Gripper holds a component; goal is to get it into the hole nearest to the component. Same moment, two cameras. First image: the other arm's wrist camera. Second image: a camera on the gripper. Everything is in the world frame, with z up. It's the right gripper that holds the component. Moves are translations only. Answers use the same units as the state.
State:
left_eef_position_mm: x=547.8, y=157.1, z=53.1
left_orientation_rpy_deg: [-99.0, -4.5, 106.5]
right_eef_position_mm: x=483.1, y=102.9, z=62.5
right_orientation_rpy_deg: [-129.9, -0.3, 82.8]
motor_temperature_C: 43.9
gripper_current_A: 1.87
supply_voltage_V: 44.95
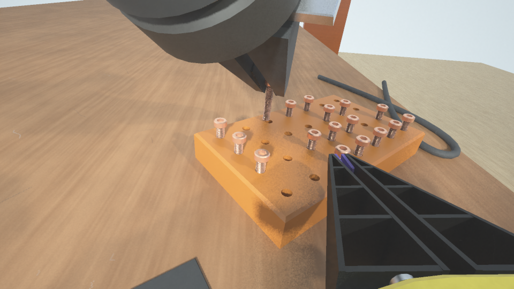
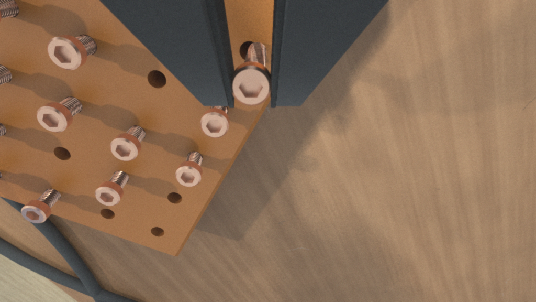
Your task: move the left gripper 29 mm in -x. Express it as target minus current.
x=-29.0, y=0.0, z=0.0

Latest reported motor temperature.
43.9 C
